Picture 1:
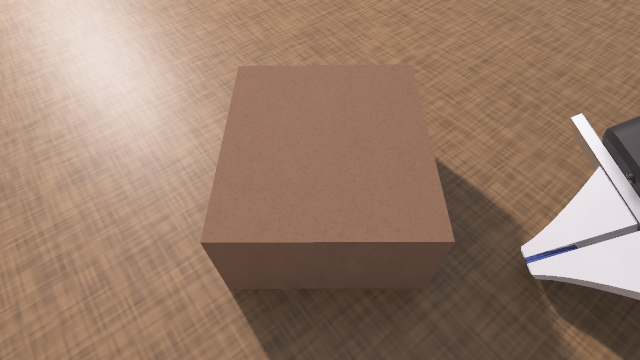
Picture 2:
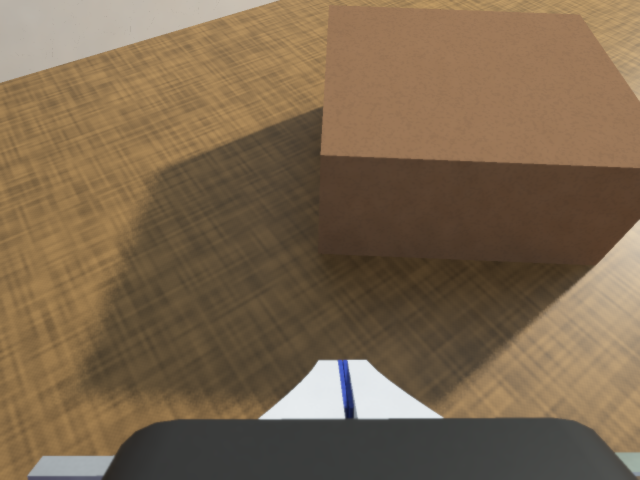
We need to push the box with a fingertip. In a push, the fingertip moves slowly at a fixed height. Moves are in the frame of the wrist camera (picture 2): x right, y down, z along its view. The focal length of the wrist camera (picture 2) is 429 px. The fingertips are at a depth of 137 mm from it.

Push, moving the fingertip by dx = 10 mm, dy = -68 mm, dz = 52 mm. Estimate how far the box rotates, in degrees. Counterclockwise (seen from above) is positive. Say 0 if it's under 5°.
-18

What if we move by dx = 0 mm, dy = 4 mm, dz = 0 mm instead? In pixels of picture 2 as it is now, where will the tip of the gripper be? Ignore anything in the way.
(342, 379)

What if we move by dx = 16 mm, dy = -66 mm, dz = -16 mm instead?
(401, 150)
